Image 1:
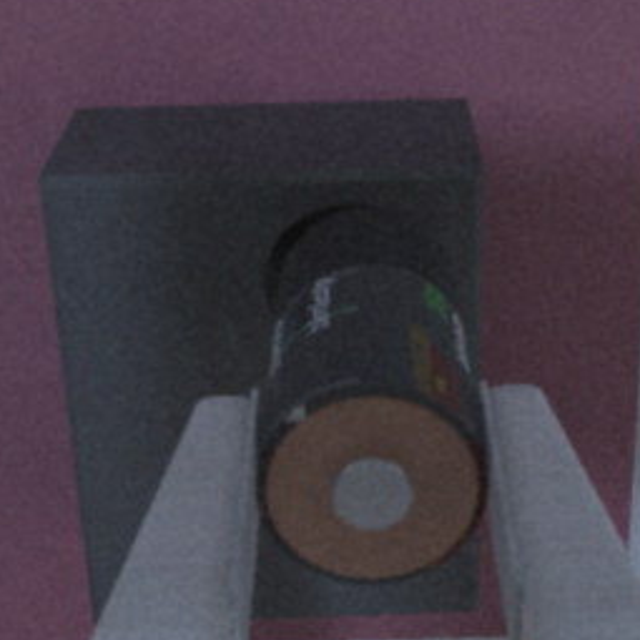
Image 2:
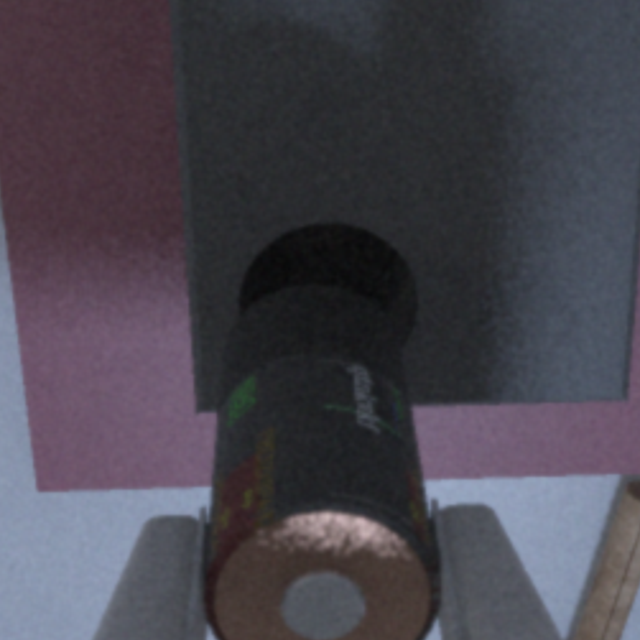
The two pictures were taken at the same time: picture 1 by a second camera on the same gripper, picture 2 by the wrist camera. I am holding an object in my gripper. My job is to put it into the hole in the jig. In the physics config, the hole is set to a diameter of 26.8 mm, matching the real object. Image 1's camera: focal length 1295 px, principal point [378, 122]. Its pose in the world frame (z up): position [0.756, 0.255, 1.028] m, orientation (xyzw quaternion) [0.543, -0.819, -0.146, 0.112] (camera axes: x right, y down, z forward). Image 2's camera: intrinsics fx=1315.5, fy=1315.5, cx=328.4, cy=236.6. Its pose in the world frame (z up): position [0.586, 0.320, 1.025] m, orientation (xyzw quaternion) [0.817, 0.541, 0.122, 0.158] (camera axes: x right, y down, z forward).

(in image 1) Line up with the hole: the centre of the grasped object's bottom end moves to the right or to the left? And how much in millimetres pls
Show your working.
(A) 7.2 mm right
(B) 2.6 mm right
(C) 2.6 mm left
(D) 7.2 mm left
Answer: Tip at [367, 288], hole at [349, 282]
Gap along the axis ≈ 10.1 mm
Pushed straight in, it lands at [366, 257]
Its miss has a component of 17.1 px to the right
Scale that way ≈ 6.46 px/mm
Offset = 17.1 / 6.46 = 2.6 mm
So: C
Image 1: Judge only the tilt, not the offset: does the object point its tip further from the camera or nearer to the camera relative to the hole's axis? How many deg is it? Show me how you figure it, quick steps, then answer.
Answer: If it were straight, the object would be seen about 28° from end-on
It's seen about 26° from end-on
Its rear end leans 28 - 26 = 2° nearer to the camera, so its tip points further from the camera
So: Further, 2°
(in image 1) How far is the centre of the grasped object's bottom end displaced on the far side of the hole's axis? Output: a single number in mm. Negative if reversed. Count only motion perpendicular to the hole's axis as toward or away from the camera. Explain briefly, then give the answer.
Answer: Image 1: tip at [367, 288], hole at [349, 282]
Image 2: tip at [312, 364], hole at [328, 305]
Let g be the gap along the axis, d the offset away from image 1's camera, and s the offset to the right in image 1
s ≈ 2.6 mm
In image 1 it looks 1.0 mm out along the axis: 0.47 g + 0.88 d - 0.01 s = 1.0
In image 2 it looks 8.2 mm out along the axis: 0.44 g - 0.9 d - 0.04 s = 8.2
Solving: g = 10.2 mm, d = -4.3 mm
So: -4.3
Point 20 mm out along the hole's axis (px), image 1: [350, 349]
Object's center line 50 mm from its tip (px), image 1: [372, 490]
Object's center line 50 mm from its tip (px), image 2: [322, 601]
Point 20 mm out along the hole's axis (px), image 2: [332, 370]
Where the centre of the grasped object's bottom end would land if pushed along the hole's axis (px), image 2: [310, 331]
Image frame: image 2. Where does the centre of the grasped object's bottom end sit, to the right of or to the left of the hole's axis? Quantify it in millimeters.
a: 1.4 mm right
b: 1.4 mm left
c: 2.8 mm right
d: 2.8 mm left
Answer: d
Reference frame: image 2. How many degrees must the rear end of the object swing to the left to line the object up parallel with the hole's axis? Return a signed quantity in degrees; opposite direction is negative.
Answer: 0
